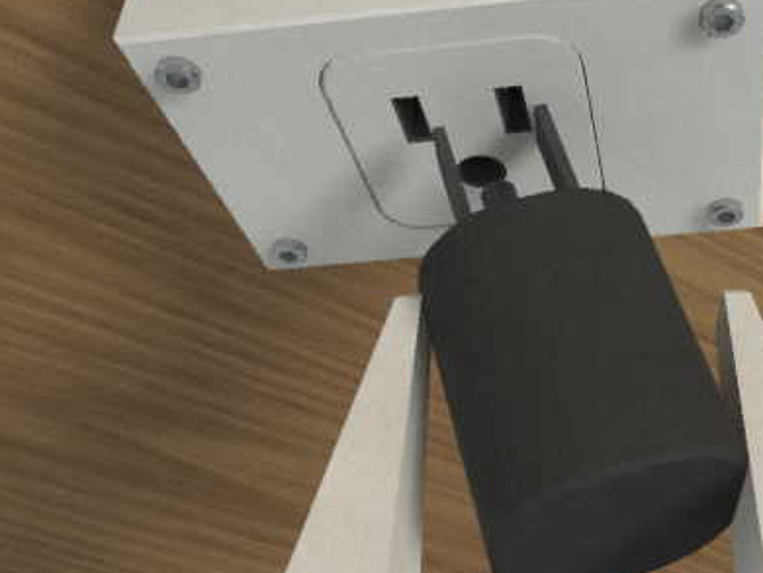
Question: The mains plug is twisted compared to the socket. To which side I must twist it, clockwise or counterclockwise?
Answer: Counterclockwise
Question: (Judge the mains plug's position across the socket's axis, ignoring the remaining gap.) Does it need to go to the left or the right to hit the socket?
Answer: left
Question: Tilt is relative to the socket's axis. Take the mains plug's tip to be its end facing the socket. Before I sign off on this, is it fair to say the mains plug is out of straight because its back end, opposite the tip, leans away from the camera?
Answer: No
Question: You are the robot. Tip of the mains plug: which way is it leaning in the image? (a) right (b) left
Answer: b
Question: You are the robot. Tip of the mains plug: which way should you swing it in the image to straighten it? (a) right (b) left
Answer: a
